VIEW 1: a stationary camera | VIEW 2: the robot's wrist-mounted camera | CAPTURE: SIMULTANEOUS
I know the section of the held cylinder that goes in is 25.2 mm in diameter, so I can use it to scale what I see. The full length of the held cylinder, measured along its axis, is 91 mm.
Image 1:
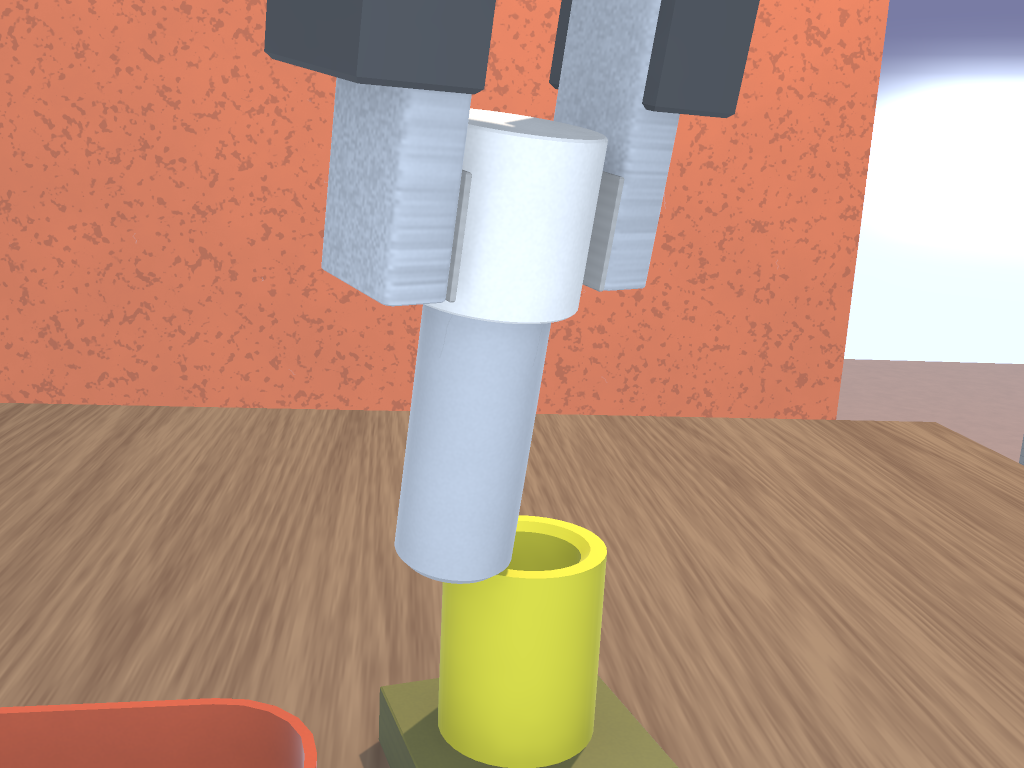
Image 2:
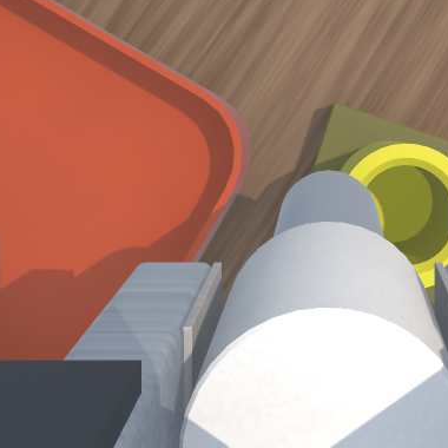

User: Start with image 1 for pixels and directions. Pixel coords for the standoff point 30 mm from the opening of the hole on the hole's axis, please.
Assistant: (532, 417)
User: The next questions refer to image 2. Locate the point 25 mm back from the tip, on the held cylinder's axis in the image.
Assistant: (328, 251)
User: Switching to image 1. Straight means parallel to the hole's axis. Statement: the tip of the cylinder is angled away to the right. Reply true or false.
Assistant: false
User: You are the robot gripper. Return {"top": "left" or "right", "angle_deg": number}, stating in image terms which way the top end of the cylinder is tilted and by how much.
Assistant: {"top": "right", "angle_deg": 5.5}
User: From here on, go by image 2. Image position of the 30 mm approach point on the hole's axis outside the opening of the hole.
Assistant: (425, 233)
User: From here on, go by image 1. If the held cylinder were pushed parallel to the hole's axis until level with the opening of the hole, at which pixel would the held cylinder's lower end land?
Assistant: (452, 564)
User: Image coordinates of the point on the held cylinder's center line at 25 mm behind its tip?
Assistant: (467, 451)
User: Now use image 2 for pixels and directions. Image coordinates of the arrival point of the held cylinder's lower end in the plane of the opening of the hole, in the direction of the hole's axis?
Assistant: (328, 216)
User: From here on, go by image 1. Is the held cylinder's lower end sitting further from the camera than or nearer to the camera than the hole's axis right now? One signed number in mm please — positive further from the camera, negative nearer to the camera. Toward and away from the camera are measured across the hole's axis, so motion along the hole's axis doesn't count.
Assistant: -13.1
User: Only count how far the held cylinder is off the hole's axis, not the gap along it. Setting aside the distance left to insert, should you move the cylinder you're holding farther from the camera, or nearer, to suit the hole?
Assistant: Farther
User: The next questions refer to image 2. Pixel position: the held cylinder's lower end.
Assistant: (328, 217)
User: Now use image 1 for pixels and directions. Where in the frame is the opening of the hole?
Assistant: (525, 544)
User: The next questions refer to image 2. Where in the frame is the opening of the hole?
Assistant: (407, 215)
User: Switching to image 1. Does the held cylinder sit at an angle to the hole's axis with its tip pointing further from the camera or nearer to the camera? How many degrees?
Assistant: 7.9 degrees further
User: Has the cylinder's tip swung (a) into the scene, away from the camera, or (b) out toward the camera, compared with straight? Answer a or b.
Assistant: a
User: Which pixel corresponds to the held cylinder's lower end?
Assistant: (452, 556)
